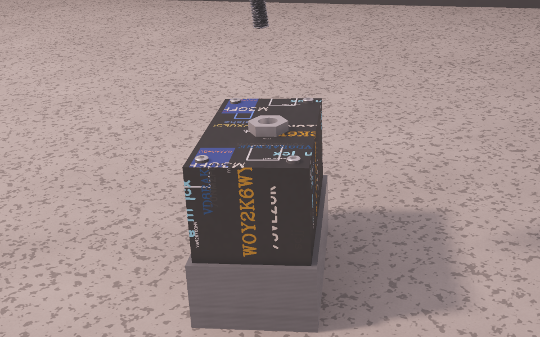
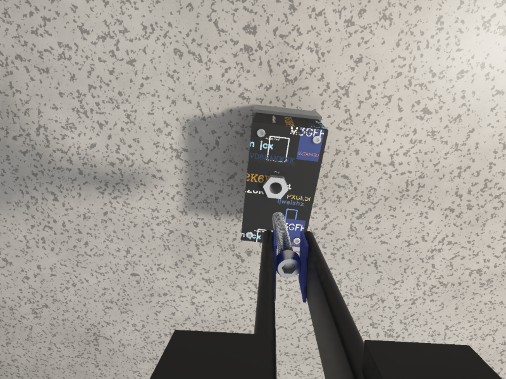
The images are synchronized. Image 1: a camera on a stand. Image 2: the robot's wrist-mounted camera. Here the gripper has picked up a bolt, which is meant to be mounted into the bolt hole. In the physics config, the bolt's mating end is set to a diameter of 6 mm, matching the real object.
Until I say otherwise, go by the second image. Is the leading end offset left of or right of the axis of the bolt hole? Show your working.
Leading end at [278, 217], bolt hole at [275, 188]
Gap along the axis ≈ 35.3 mm
Pushed straight in, it lands at [277, 188]
Its miss has a component of 1.3 px right
Scale that way ≈ 1.69 px/mm
Offset = 1.3 / 1.69 = 0.8 mm
Final answer: Right

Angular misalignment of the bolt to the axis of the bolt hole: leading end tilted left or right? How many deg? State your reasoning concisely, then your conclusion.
Leading end at [278, 217]
30 mm back along its center line: [286, 255]
If it were straight, that would be at [279, 255]
The difference has a component of 6.8 px right
At about 2.65 px/mm, that's 6.8 / 2.65 = 2.6 mm
Its tail end leans asin(2.6 / 30) = 5° that way, so its leading end points left
Final answer: 5 degrees left
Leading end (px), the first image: [261, 27]
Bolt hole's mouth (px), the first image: [267, 120]
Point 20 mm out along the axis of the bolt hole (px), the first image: [265, 69]
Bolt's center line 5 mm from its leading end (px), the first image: [259, 13]
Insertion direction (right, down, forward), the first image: [0.04, 0.92, 0.38]
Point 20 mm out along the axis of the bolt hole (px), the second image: [276, 203]
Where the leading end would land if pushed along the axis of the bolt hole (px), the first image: [265, 121]
